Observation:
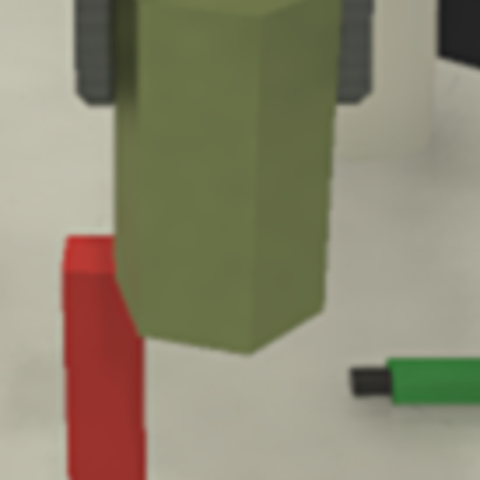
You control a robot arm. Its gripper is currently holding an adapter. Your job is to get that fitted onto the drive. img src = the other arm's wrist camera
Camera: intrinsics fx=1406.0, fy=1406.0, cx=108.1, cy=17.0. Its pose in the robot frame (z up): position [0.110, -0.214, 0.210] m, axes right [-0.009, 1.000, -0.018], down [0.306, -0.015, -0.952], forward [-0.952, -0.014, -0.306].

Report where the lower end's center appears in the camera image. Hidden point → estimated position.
(217, 295)
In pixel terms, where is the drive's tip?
(103, 253)
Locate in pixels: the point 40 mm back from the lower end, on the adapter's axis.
(223, 37)
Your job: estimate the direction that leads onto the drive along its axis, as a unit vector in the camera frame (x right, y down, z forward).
[0.02, 0.95, 0.31]
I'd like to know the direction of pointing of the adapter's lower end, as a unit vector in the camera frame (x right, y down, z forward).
[0.01, 0.93, 0.38]
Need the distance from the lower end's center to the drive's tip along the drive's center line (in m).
0.0042 m
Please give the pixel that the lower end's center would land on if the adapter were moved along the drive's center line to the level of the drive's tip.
(217, 321)
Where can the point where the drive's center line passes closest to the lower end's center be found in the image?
(102, 229)
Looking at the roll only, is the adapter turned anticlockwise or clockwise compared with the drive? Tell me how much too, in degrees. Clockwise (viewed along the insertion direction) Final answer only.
Anticlockwise, 15 deg
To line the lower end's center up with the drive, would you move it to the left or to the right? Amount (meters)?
Left, 0.0171 m
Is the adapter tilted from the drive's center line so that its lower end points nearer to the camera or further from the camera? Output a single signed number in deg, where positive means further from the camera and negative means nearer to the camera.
+4
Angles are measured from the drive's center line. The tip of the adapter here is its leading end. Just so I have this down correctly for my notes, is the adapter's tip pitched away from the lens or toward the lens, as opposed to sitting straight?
Away
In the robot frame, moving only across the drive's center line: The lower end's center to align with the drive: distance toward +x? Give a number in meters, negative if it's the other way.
-0.0214
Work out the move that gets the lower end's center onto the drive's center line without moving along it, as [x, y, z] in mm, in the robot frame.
[-21.4, -16.7, 0.0]
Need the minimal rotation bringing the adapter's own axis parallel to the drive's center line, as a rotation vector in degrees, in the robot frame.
[1, -4, 0]
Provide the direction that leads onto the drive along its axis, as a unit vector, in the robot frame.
[0.00, 0.00, -1.00]
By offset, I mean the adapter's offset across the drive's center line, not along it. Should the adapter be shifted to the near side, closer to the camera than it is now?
No
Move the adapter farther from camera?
Yes
